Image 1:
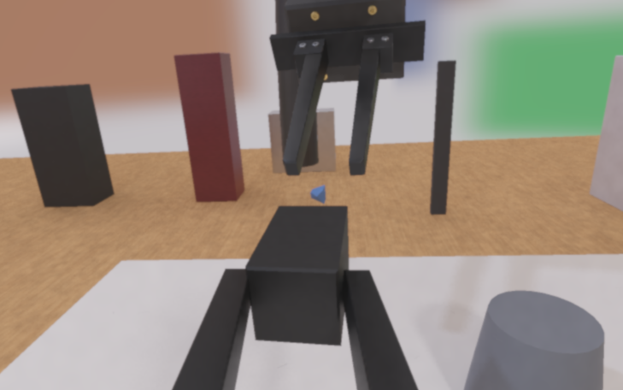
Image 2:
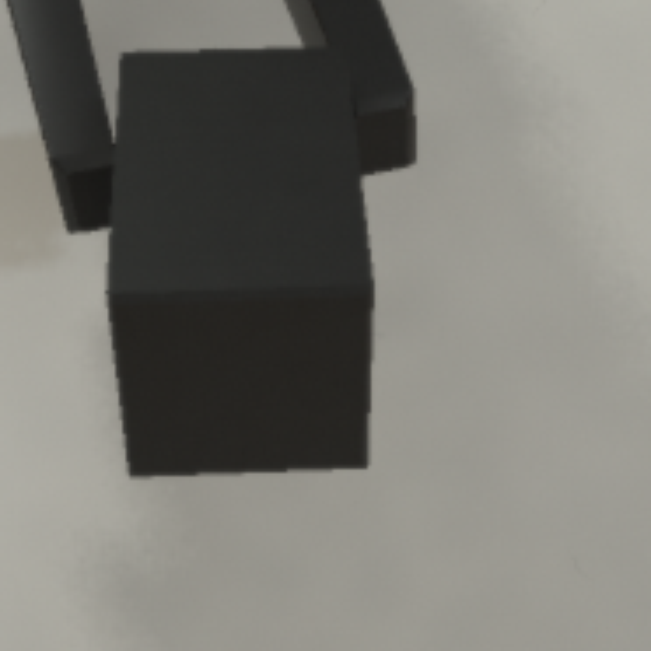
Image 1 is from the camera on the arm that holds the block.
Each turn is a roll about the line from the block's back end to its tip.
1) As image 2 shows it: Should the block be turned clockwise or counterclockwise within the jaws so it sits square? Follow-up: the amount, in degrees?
counterclockwise, 5°

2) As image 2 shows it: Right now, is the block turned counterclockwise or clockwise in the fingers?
clockwise

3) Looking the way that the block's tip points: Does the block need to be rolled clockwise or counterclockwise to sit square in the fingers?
clockwise

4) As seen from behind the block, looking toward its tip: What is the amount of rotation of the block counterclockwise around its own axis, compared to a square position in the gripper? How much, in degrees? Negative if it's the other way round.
5
